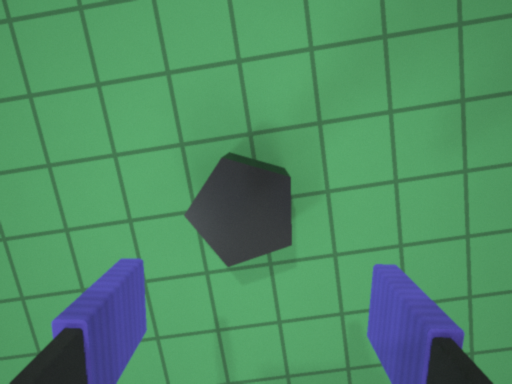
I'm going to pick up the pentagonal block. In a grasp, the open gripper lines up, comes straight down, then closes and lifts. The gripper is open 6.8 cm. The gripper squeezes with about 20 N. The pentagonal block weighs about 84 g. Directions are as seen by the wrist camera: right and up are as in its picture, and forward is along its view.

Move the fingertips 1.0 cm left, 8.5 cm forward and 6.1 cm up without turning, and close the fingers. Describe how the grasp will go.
It slips out as the fingers close.

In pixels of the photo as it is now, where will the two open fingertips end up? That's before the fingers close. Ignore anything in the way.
[179, 140] and [298, 143]

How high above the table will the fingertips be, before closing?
1.7 cm
